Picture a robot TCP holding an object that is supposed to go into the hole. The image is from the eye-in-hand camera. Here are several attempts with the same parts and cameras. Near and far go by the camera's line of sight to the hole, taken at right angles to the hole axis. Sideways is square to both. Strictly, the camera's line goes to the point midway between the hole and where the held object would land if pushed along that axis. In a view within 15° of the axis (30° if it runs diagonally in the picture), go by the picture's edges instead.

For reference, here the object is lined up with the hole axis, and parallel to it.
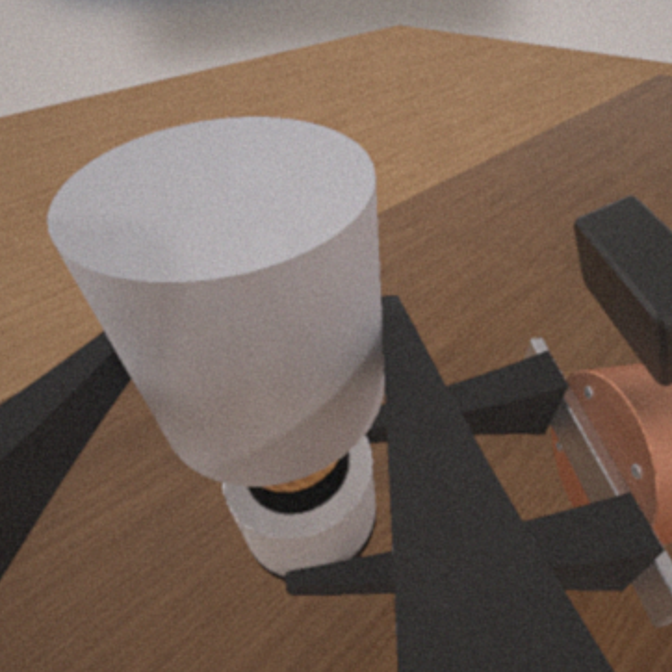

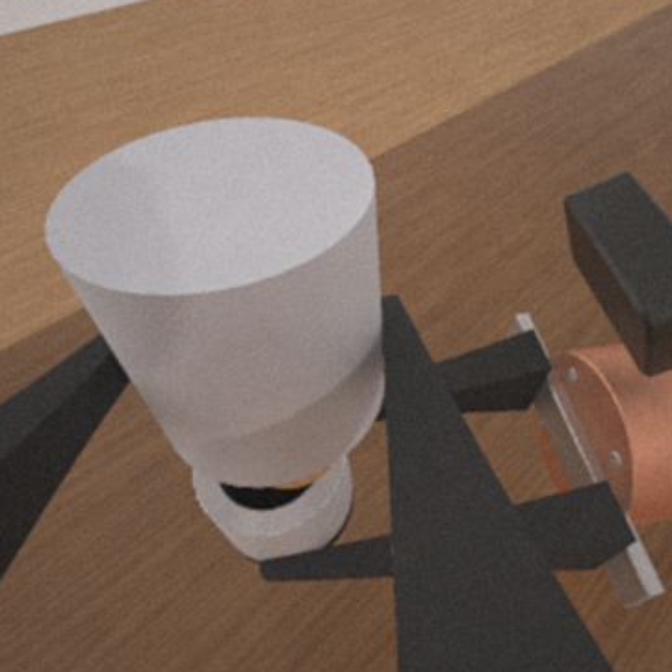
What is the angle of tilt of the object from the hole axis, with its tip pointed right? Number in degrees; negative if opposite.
-2
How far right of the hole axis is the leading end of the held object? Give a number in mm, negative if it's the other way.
8
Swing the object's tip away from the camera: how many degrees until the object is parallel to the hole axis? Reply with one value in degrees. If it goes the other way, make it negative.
5
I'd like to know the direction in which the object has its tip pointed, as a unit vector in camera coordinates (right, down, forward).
[0.01, 0.71, 0.71]

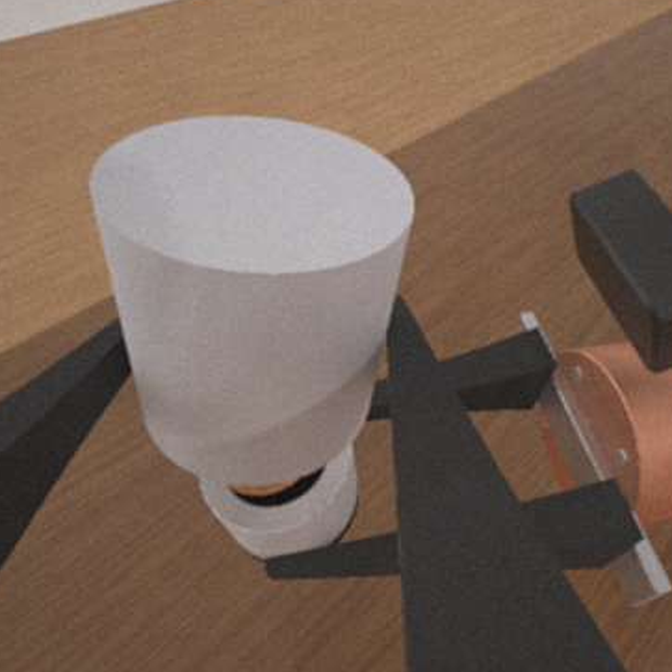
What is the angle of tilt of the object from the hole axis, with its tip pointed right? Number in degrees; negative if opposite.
-13
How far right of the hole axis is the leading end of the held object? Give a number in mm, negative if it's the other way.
-3
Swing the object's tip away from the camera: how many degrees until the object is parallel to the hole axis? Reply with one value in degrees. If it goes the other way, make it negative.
2
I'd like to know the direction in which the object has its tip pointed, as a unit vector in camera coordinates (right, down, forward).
[-0.18, 0.74, 0.65]
